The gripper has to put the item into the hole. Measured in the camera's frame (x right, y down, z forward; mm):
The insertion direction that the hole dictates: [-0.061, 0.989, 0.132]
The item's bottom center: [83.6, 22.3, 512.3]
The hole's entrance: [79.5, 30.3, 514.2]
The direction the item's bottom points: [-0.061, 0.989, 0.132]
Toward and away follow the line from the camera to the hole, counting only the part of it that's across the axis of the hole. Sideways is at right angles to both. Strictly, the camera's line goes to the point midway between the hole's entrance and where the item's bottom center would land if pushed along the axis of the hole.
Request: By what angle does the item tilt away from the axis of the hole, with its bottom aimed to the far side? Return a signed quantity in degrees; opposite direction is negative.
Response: 0

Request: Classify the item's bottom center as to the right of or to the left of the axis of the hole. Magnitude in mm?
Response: 4 mm right

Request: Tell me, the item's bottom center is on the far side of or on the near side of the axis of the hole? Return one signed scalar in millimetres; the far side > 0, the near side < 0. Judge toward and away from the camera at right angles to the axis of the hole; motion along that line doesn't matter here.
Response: 0

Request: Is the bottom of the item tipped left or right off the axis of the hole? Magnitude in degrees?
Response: 0 deg
